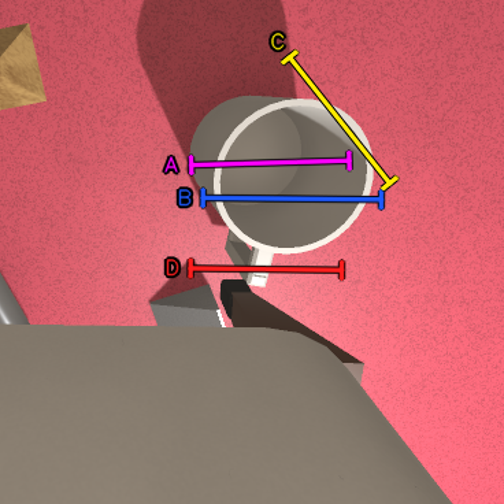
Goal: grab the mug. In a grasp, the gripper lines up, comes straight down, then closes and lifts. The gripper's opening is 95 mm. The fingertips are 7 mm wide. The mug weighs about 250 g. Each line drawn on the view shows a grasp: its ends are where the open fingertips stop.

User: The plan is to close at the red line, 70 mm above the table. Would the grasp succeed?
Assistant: Yes.
